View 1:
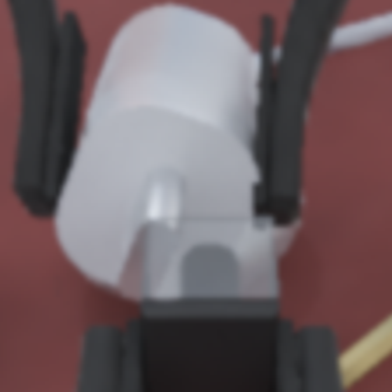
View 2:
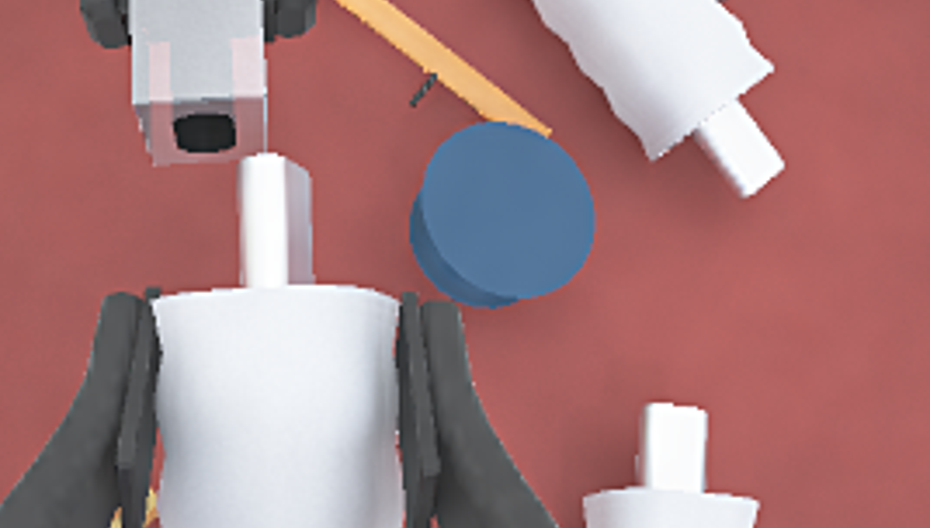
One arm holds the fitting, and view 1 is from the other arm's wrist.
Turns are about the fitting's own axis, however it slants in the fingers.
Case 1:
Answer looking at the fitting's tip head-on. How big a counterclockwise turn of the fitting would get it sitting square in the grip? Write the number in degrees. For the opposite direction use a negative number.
21
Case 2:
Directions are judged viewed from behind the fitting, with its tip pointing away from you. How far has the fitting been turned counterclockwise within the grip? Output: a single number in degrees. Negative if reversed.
21
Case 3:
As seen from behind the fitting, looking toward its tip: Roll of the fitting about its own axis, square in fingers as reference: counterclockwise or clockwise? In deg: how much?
counterclockwise, 21°
